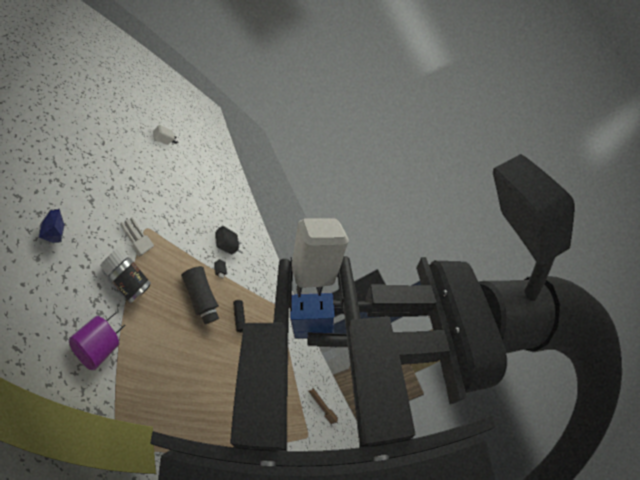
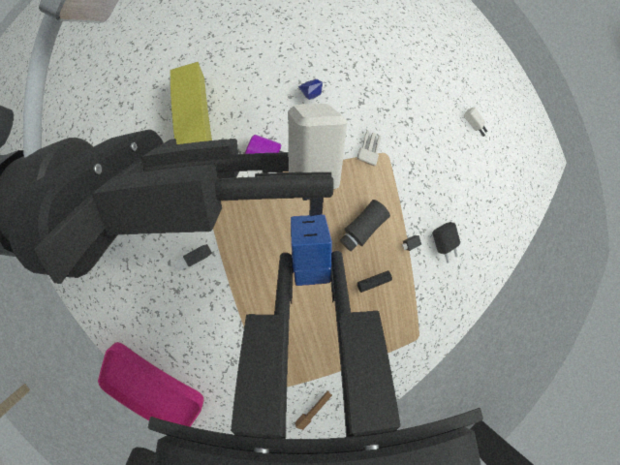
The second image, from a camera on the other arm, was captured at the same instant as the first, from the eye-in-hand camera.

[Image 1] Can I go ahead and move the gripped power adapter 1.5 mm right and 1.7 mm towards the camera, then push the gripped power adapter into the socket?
No. Tilt the gripped power adapter's tail end 11° left and 2° towards the camera, pivoting on its tip. Twist it 12° clockwise, as seen from its tail end. Then make that move, and slide it straight in.
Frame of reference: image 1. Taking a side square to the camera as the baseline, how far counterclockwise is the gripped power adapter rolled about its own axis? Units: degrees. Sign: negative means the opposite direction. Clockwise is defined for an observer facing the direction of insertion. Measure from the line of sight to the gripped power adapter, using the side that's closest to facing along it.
23
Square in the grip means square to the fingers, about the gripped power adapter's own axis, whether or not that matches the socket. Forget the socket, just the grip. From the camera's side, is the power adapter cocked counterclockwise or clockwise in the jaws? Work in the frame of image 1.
counterclockwise
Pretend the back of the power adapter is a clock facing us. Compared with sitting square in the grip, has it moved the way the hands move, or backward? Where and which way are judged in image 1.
It has moved backward, 12°.
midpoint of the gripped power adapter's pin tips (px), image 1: [308, 293]
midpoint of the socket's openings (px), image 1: [311, 305]
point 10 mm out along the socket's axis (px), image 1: [311, 296]
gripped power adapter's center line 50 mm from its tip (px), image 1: [323, 228]
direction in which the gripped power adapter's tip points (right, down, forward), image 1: [-0.18, 0.76, 0.62]
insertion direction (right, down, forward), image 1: [0.01, 0.74, 0.67]
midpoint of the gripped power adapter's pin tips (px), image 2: [311, 207]
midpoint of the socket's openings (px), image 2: [309, 228]
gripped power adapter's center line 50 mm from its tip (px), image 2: [316, 111]
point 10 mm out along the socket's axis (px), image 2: [308, 211]
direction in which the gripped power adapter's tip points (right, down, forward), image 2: [-0.03, 0.70, 0.71]
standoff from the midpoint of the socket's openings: 11.8 mm
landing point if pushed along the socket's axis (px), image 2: [312, 226]
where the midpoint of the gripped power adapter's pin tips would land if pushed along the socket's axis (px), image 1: [309, 303]
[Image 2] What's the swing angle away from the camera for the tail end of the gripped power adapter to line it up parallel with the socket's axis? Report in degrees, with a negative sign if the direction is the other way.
11
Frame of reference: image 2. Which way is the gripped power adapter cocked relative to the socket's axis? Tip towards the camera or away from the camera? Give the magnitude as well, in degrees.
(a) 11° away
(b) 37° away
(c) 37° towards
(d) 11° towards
a
